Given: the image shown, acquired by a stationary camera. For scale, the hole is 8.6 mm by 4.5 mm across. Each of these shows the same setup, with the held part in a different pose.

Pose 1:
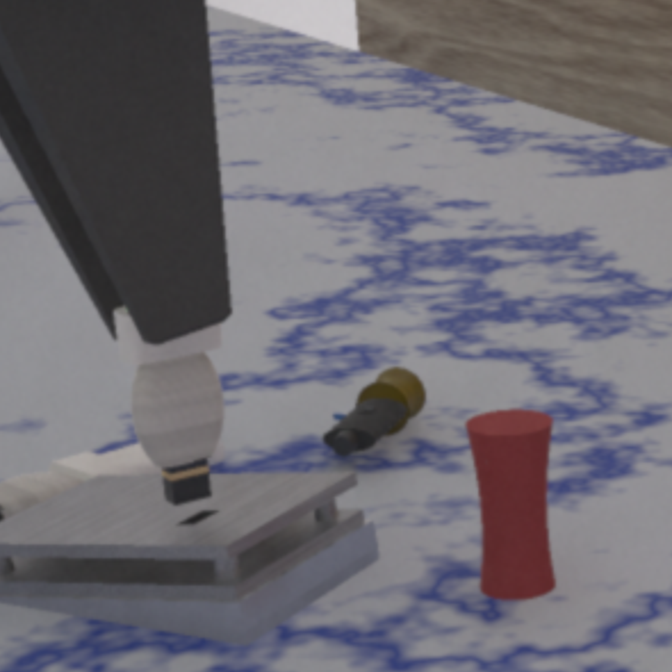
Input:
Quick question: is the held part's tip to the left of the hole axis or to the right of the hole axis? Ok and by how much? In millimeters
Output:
1 mm left
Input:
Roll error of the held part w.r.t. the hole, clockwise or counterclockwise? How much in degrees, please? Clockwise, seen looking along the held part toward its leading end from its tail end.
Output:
28° clockwise
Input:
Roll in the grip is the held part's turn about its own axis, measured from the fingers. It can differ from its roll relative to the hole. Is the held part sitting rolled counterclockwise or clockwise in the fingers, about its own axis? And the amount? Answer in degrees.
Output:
0°
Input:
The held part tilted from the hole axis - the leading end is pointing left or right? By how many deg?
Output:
5° left
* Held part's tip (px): x=188, y=499
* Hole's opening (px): x=197, y=517
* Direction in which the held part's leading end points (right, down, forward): [0.04, 0.94, 0.33]
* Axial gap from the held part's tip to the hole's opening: 4 mm

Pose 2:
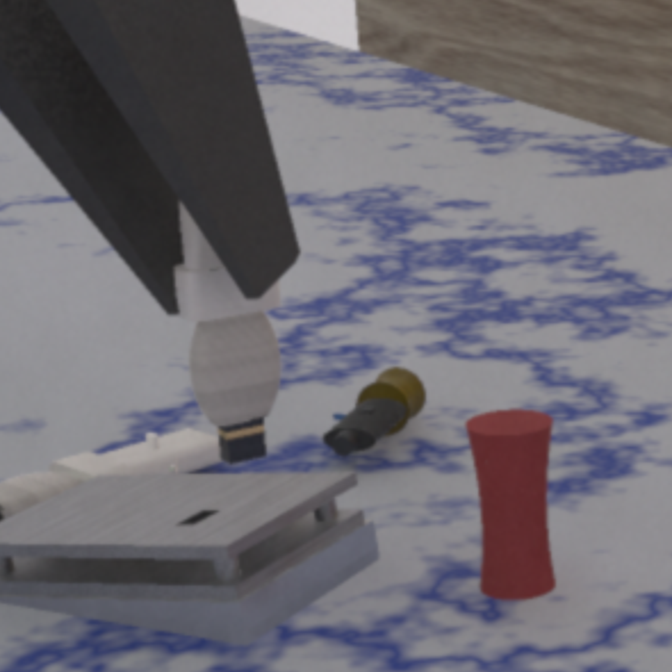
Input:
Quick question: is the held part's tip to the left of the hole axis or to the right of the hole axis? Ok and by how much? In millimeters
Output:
11 mm right
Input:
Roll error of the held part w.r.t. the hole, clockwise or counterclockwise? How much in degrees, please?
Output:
29° clockwise
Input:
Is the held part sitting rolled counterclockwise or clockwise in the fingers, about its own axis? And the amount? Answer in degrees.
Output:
28° clockwise
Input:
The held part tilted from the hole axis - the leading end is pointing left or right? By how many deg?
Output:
6° left
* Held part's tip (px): x=243, y=458
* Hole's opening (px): x=197, y=517
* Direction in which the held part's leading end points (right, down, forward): [0.02, 0.94, 0.34]
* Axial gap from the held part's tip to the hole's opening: 11 mm

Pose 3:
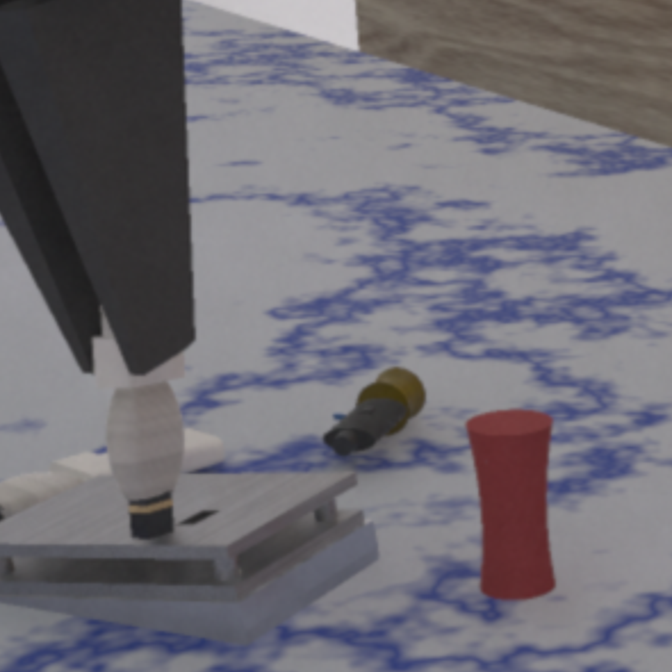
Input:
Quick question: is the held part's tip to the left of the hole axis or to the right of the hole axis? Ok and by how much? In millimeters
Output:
9 mm left
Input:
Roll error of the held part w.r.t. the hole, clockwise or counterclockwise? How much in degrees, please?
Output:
0°
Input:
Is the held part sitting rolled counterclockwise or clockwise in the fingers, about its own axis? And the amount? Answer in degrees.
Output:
0°
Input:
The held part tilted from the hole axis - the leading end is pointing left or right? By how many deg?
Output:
8° left
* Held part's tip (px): x=153, y=535
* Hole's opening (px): x=197, y=517
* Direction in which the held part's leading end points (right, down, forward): [0.03, 0.98, 0.20]
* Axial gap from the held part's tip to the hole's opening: 1 mm
